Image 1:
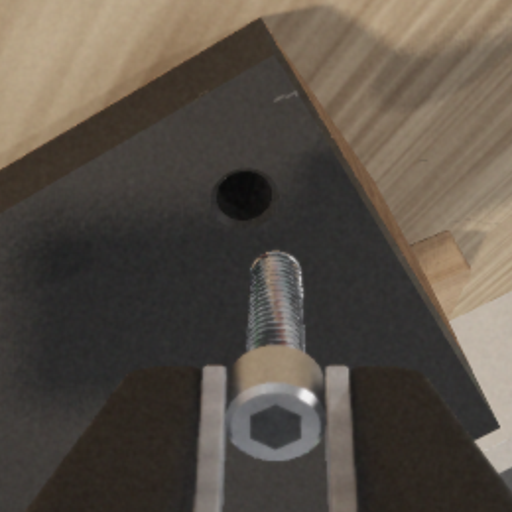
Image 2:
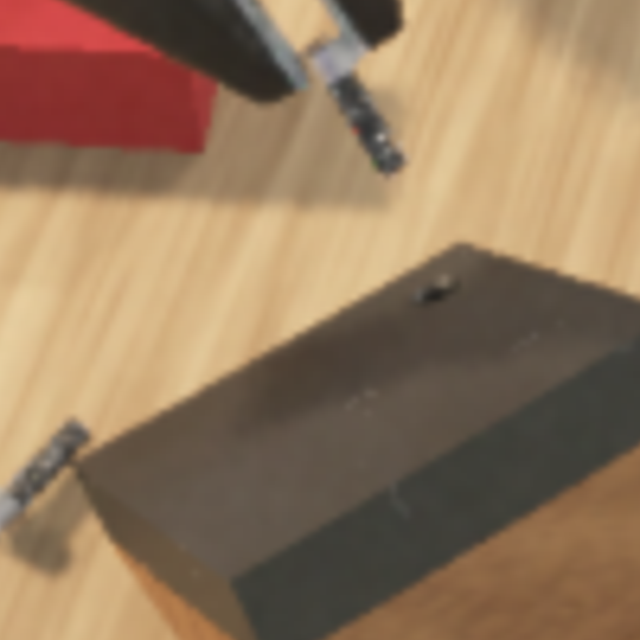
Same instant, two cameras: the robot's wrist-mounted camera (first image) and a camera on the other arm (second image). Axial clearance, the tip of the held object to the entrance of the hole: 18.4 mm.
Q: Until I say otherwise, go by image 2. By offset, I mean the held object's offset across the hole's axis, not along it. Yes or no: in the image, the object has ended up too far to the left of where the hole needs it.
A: No
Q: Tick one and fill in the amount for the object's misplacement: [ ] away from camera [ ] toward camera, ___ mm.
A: Away from camera, 1.7 mm
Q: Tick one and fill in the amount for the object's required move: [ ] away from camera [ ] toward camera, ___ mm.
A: Toward camera, 1.7 mm
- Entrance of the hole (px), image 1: (244, 199)
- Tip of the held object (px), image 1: (275, 271)
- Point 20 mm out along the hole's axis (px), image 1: (265, 299)
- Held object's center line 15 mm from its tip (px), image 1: (275, 374)
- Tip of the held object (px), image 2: (394, 169)
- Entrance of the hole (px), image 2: (435, 291)
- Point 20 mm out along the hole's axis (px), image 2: (381, 166)
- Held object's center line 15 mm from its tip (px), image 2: (340, 79)
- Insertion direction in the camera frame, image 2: [0.39, 0.88, 0.26]
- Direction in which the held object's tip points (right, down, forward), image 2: [0.51, 0.83, 0.24]
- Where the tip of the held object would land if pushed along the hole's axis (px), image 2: (443, 283)
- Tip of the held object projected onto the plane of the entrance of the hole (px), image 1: (255, 183)
